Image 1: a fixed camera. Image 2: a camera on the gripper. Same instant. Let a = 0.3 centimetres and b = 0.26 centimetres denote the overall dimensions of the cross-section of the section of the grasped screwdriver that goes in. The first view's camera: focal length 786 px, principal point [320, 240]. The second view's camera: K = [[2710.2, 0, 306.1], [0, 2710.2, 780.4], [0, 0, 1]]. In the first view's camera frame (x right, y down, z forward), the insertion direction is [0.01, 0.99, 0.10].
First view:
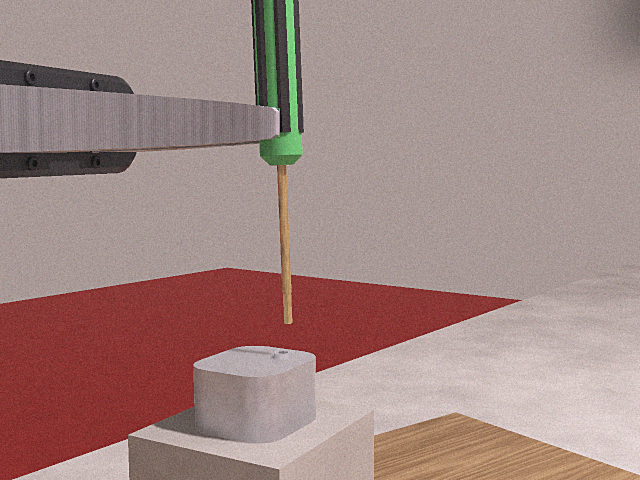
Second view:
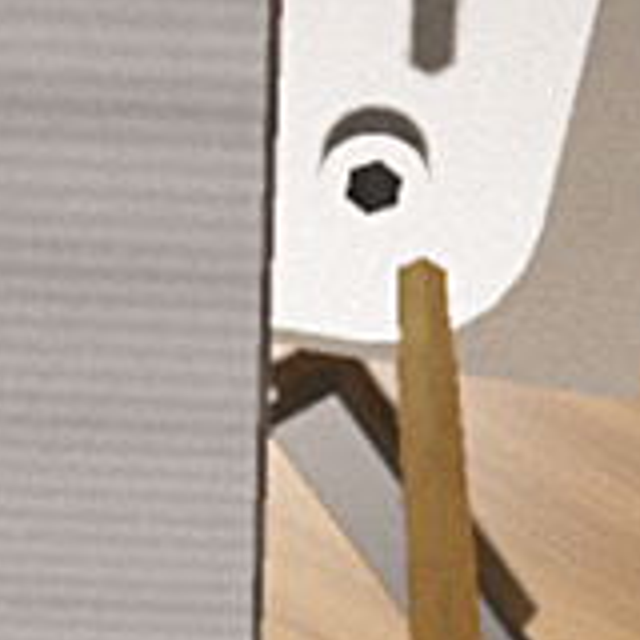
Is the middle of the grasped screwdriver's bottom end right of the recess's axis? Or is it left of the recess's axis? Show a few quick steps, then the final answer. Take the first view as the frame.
Tip at [288, 323], recess at [283, 352]
Gap along the axis ≈ 9.1 mm
Pushed straight in, it lands at [288, 350]
Its miss has a component of 5.4 px right
Scale that way ≈ 3.07 px/mm
Offset = 5.4 / 3.07 = 1.8 mm
Final answer: right
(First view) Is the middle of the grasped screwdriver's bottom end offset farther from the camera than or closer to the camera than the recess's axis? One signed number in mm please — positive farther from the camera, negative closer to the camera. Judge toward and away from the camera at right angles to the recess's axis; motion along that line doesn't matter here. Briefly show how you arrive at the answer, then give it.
The first view: tip at [288, 323], recess at [283, 352]
The second view: tip at [420, 279], recess at [373, 187]
Let g be the gap along the axis, d the offset away from the first view's camera, and s the offset to the right in the first view
s ≈ 1.8 mm
In the first view it looks 9.3 mm out along the axis: 0.97 g + 0.24 d = 9.3
In the second view it looks 2.4 mm across the axis (right is positive): 0.93 d + 0.37 s = 2.4
Solving: g = 9.1 mm, d = 1.9 mm
Final answer: 1.9
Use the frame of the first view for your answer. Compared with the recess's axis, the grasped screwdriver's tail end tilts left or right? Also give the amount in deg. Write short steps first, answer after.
Tip at [288, 323]
50 mm back along its center line: [281, 169]
If it were straight, that would be at [286, 169]
The difference has a component of 4.6 px left
At about 3.12 px/mm, that's 4.6 / 3.12 = 1.5 mm
Its tail end leans asin(1.5 / 50) = 2° that way, so its tip points right
Final answer: left, 2 deg
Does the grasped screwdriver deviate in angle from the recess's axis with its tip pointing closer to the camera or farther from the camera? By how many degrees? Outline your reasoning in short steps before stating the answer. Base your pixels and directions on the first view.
If it were straight, the grasped screwdriver would be seen about 78° from end-on
It's seen about 79° from end-on
Its tail end leans 79 - 78 = 1° farther from the camera, so its tip points closer to the camera
Final answer: closer, 1 deg
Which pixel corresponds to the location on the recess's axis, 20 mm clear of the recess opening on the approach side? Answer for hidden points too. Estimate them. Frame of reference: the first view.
[282, 291]
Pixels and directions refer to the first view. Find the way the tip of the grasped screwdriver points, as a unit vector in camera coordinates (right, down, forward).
[0.04, 1.00, 0.08]
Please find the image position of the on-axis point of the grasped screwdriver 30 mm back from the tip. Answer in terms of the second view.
[440, 576]
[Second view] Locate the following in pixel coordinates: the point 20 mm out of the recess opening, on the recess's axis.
[374, 365]
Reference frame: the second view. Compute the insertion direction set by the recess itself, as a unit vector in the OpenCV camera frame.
[0.02, -0.61, 0.79]
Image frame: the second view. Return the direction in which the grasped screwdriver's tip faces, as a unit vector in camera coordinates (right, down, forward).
[0.01, -0.58, 0.82]
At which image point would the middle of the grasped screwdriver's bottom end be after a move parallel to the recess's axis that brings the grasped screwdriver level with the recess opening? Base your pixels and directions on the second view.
[418, 202]
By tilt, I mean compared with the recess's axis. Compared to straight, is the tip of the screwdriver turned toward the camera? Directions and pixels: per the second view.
No
